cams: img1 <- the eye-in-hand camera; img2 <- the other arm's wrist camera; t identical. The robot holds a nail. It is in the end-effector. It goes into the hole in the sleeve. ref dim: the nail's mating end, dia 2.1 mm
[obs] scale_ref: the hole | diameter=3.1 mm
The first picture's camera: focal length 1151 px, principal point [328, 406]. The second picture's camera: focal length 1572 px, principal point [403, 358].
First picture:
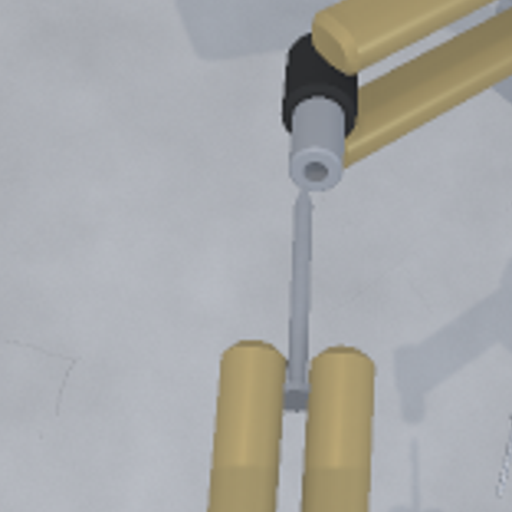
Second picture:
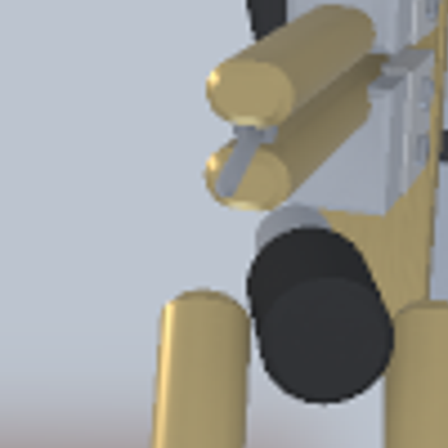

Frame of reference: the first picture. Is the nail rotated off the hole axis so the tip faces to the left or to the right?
Left
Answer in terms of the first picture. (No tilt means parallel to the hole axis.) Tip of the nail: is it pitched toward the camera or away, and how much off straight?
Toward, 11°
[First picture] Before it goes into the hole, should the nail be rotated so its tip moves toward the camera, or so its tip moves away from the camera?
It should be rotated so its tip moves away from the camera.
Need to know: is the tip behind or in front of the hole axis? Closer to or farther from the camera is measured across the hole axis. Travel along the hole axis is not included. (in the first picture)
In front
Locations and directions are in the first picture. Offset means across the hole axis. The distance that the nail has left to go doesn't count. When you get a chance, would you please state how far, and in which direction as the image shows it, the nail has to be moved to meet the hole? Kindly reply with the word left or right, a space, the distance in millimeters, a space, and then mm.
right 1.2 mm
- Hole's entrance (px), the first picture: [315, 172]
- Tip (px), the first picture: [304, 184]
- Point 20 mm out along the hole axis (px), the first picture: [307, 285]
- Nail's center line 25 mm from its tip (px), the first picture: [297, 373]
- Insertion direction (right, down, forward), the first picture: [0.03, -0.76, 0.64]
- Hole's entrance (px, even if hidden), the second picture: [293, 241]
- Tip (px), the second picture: [221, 195]
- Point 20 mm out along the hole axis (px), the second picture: [272, 176]
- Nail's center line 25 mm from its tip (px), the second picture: [252, 135]
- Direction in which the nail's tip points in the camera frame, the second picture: [-0.02, 0.35, -0.94]
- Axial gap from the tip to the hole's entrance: 9.4 mm
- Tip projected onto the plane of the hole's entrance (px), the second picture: [227, 227]
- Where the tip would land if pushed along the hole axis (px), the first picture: [308, 133]
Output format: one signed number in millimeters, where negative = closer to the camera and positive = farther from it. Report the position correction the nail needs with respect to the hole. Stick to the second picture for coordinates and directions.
2.7
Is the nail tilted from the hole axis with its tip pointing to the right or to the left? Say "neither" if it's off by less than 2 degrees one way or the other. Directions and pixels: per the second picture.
Left
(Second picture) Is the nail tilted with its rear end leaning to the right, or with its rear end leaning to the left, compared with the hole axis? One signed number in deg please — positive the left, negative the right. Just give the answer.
-10
